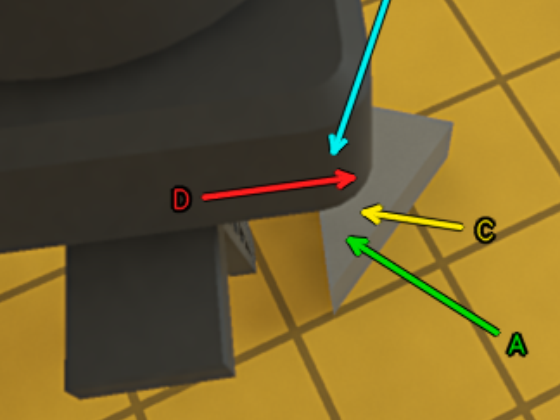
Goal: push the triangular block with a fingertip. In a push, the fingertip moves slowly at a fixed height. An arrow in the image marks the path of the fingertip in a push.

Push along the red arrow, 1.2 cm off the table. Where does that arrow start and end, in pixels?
From [204, 197] to [352, 177]

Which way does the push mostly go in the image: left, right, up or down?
right

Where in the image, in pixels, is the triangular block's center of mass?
[363, 181]

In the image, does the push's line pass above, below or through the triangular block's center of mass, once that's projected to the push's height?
Through it

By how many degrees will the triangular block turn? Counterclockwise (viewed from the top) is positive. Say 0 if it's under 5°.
0
